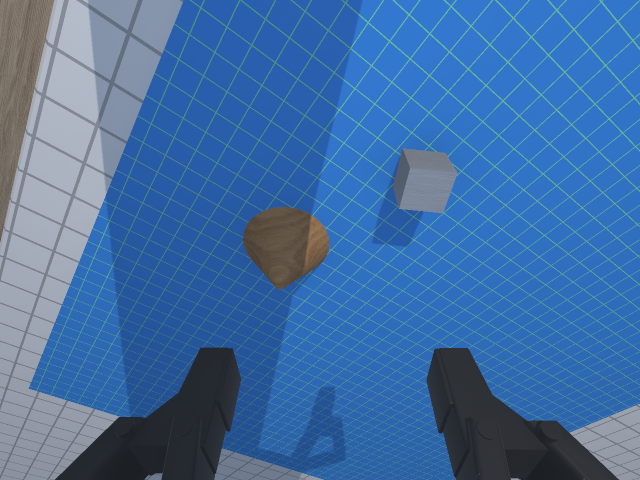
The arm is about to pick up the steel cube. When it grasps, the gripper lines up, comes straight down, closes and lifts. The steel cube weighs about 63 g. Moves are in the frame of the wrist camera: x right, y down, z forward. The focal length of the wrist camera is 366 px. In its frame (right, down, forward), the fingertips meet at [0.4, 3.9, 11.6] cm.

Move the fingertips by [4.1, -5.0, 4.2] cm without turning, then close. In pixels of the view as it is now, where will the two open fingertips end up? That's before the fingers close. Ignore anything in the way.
[354, 216] and [496, 215]

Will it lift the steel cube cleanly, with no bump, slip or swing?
No

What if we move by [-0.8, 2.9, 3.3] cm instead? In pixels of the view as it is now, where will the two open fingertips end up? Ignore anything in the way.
[235, 408] and [384, 409]

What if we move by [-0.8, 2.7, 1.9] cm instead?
[226, 419] and [391, 420]

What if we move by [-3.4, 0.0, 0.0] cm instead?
[132, 363] and [323, 364]

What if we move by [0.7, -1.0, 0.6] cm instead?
[262, 326] and [445, 326]

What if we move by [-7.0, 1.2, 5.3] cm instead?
[111, 352] and [242, 352]
